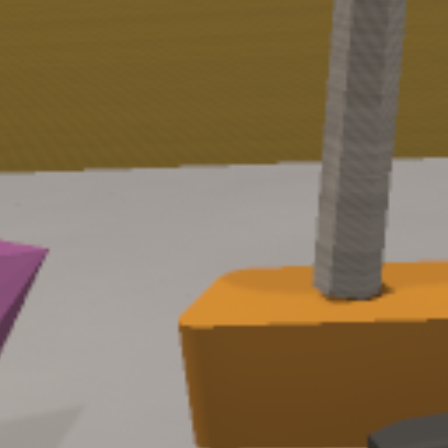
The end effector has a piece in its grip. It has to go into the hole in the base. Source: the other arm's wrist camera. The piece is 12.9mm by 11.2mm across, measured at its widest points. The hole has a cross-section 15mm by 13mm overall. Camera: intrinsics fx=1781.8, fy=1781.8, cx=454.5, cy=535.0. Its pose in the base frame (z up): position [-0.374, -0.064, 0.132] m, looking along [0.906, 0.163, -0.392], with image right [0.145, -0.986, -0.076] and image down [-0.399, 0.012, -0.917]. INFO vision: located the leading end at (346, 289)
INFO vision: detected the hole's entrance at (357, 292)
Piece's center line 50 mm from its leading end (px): (368, 19)
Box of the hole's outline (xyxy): [320, 282, 393, 302]
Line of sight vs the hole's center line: 75°
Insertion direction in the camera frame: [0.08, 0.92, 0.39]
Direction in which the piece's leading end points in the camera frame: [-0.11, 0.91, 0.39]
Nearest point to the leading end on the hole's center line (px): (356, 285)
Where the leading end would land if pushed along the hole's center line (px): (346, 295)
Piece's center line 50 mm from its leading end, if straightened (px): (318, 18)
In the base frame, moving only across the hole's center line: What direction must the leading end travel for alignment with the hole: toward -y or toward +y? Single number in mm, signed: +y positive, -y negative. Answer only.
-2
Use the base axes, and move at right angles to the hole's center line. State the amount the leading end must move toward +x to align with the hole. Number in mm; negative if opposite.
2
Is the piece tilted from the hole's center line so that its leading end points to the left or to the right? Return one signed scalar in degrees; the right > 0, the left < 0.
-10
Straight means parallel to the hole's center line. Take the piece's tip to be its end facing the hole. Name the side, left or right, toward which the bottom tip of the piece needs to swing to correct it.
right
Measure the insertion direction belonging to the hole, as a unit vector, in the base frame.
[0.00, 0.00, -1.00]
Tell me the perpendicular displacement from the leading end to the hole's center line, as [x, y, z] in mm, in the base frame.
[2.3, -1.5, 0.0]
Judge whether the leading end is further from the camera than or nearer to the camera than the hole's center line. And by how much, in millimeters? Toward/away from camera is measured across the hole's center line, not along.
Unclear from this view: somewhere between 5 mm nearer and 6 mm further. A closer look or another angle would help.
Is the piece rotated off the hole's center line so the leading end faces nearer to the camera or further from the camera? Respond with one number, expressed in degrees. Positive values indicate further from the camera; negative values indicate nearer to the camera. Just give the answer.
1
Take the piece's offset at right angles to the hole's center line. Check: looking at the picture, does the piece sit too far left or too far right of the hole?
Too far left
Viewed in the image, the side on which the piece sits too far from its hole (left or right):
Left
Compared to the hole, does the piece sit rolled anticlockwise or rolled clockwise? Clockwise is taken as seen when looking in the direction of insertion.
Anticlockwise
